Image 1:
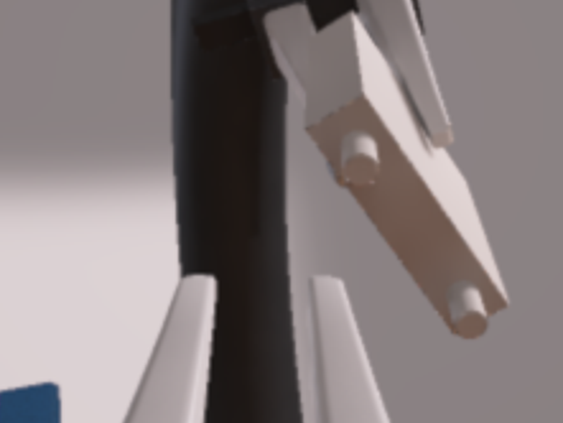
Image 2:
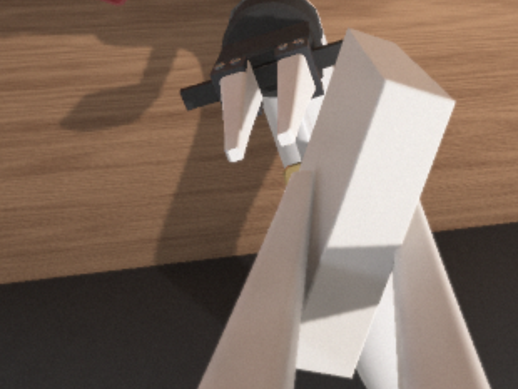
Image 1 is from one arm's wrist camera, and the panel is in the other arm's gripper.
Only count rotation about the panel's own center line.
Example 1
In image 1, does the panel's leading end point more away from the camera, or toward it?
toward
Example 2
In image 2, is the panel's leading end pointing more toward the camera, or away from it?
away
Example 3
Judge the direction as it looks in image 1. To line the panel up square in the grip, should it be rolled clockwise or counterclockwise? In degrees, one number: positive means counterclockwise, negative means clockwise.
-18
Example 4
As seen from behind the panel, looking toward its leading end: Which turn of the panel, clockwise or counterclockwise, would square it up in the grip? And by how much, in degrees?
18° counterclockwise
